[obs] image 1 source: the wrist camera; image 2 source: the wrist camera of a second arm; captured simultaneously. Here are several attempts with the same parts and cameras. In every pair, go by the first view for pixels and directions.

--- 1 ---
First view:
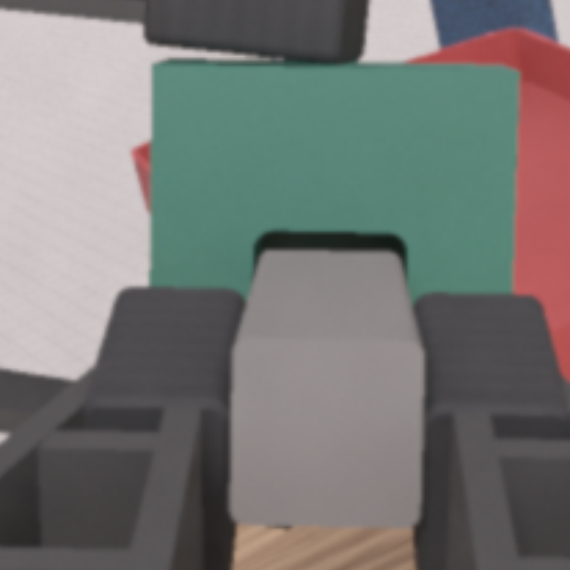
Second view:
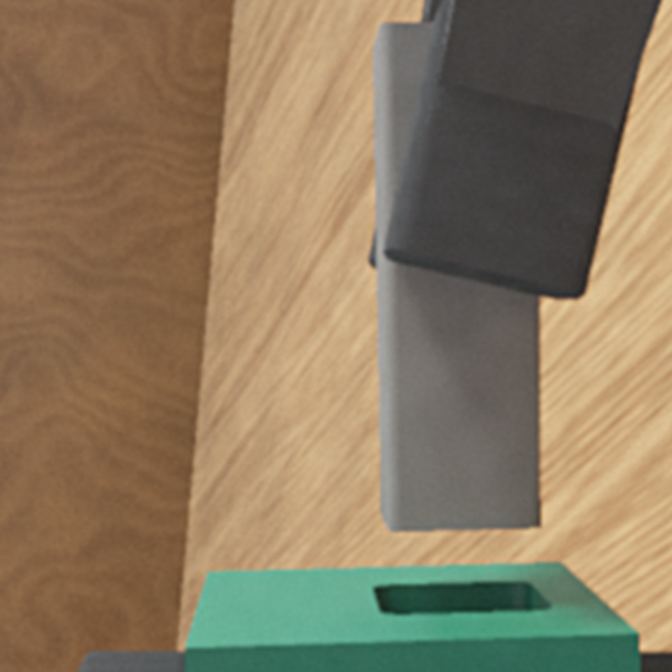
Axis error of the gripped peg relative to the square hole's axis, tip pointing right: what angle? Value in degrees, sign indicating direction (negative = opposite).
0
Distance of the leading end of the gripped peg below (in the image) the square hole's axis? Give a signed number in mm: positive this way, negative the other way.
0.0
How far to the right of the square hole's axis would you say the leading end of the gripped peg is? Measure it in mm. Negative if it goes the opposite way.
0.0
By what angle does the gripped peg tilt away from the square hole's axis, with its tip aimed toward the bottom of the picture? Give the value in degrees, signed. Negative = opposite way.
0
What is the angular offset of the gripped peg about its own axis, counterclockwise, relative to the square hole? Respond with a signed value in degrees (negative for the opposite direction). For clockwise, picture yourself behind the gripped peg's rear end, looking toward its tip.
0
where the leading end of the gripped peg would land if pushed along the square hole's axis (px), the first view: (329, 308)
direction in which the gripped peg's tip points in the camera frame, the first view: [0.00, -0.09, 1.00]

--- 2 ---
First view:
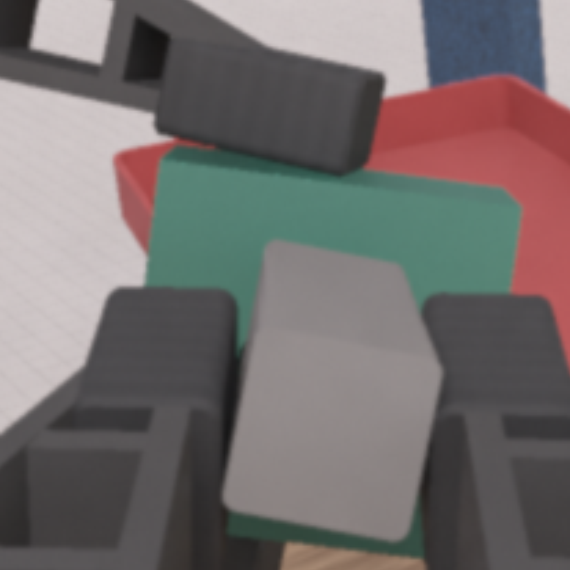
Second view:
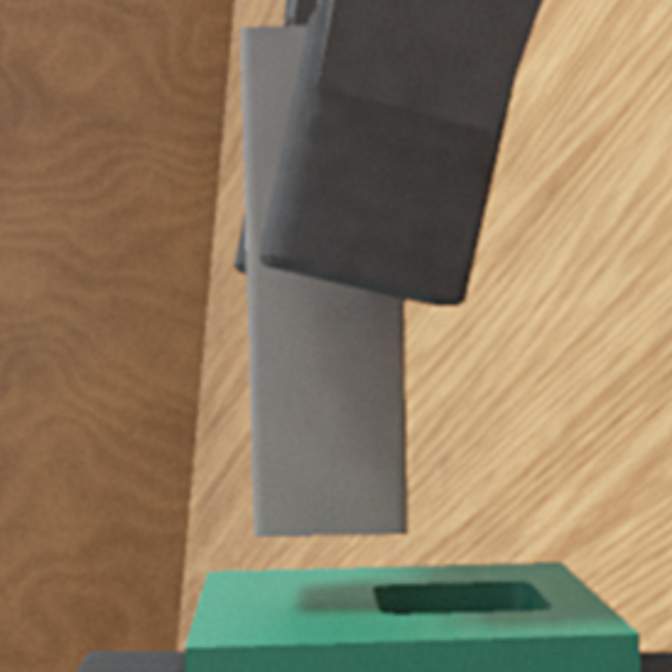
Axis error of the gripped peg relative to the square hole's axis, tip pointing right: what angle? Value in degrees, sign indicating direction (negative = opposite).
-1
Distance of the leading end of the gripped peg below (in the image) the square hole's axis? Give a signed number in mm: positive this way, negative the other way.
-10.5
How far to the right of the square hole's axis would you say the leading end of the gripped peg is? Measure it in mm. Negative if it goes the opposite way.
1.4
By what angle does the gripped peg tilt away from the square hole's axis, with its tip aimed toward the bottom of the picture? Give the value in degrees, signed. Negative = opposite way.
0
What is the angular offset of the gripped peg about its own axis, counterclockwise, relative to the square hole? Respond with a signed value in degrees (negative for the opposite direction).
-4
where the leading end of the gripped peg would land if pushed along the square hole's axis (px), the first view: (322, 307)
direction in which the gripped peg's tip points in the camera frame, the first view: [-0.02, -0.10, 0.99]
